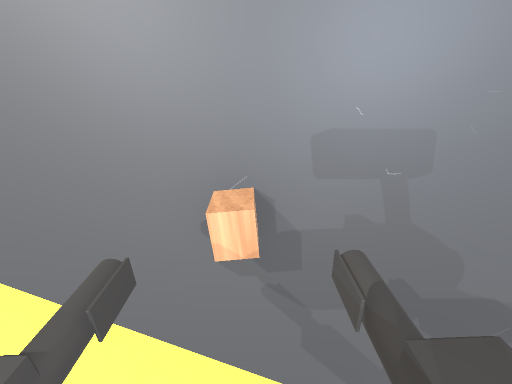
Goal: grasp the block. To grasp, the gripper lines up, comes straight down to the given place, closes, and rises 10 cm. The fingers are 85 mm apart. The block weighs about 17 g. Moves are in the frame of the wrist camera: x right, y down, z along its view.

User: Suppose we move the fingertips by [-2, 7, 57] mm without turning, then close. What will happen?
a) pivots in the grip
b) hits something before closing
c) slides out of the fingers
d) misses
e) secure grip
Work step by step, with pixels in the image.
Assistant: Open fingertips: [175, 252] and [302, 247]
Their height above the table: 17 mm
Way in: clear.
The fingers overlap it by 15 mm from their tips.
Width at the pads: 26 mm
Once gripped, the pads press on it head-on.
Weight: about 17 g
Center of mass: [235, 222], 16 mm horizontally from the middle of where it's gripped
The pads can hold that.
Answer: e

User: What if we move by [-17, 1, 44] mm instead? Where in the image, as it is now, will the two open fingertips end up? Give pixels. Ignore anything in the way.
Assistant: [142, 247] and [281, 242]

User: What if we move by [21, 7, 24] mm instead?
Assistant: [197, 268] and [357, 263]

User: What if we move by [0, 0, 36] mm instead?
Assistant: [165, 249] and [312, 244]

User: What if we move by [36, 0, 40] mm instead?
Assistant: [228, 248] and [371, 242]
